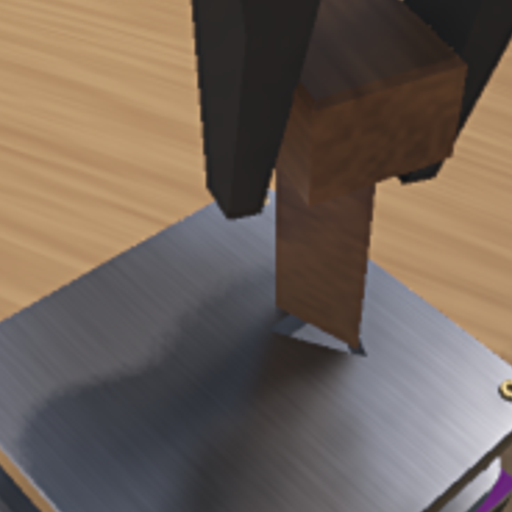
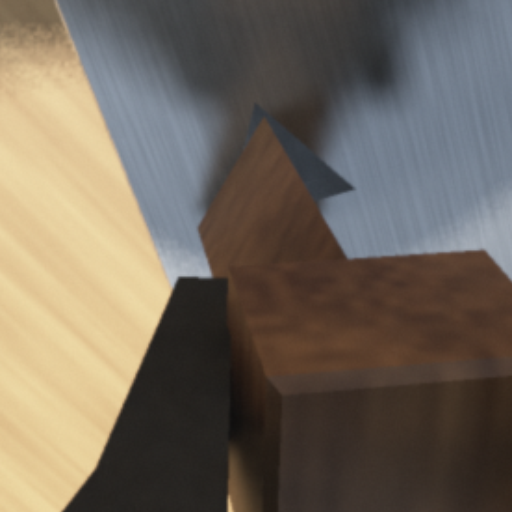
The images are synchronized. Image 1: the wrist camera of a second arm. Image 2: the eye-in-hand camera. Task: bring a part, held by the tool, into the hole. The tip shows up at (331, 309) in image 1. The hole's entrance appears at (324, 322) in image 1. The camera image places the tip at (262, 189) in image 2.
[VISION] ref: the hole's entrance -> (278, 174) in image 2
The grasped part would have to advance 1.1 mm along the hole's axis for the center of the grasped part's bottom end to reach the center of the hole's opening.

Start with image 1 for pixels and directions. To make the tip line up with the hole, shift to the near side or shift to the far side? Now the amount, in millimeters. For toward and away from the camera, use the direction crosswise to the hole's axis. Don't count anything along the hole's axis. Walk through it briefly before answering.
Image 1: tip at (331, 309), hole at (324, 322)
Image 2: tip at (262, 189), hole at (278, 174)
Let g be the gap along the axis, d the offset away from image 1's camera, and s the offset to the right in image 1
s ≈ 0.8 mm
In image 1 it looks 2.6 mm out along the axis: 0.68 g + 0.73 d = 2.6
In image 2 it looks -2.4 mm across the axis (right is positive): -0.74 d - 0.67 s = -2.4
Solving: g = 1.1 mm, d = 2.5 mm
Final answer: Near side, 2.5 mm

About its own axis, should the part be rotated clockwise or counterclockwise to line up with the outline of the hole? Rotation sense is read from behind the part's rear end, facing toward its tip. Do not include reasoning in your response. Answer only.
Counterclockwise

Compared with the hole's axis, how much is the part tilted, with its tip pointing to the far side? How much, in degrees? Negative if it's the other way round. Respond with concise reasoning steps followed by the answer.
If it were straight, the part would be seen about 44° from end-on
It's seen about 38° from end-on
Its rear end leans 44 - 38 = 6° to the near side, so its tip points to the far side
Final answer: 6
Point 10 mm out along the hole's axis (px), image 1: (331, 284)
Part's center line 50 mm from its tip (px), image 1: (344, 96)
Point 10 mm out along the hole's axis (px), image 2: (284, 208)
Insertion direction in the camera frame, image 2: [-0.02, -0.46, 0.89]
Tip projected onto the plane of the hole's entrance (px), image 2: (261, 185)
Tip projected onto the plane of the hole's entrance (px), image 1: (330, 313)

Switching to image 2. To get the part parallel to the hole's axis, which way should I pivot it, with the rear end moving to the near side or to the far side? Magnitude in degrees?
Far side, 1 degree
